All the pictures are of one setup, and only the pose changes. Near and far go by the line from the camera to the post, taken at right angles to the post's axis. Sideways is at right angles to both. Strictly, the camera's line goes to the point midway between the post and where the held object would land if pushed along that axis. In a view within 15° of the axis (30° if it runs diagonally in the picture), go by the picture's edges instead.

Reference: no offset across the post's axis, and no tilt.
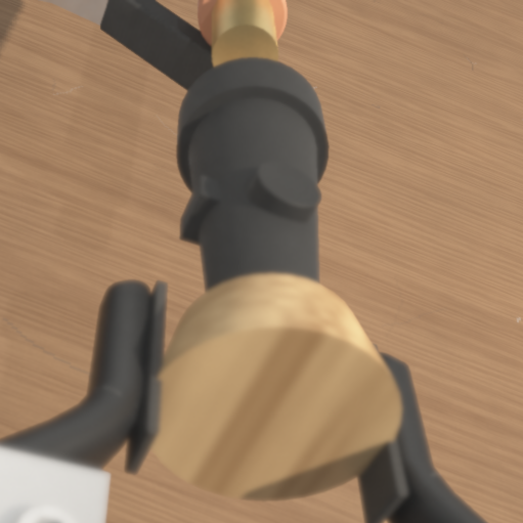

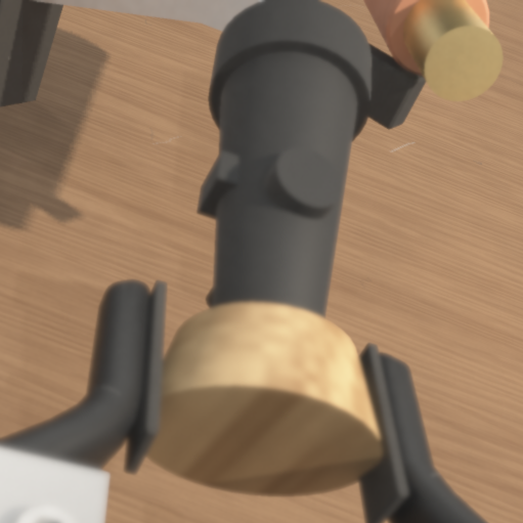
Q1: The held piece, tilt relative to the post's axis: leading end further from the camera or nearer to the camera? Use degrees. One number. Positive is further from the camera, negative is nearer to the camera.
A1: -14.6
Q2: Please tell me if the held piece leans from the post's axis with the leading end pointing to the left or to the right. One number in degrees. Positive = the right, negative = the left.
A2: 16.5
